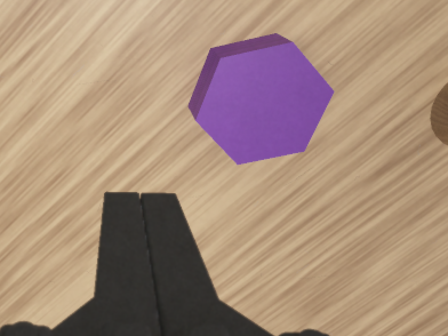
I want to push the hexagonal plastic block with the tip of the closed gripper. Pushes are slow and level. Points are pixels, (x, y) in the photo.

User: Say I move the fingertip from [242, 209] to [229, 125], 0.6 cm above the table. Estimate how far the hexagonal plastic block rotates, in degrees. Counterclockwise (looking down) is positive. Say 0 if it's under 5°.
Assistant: -19
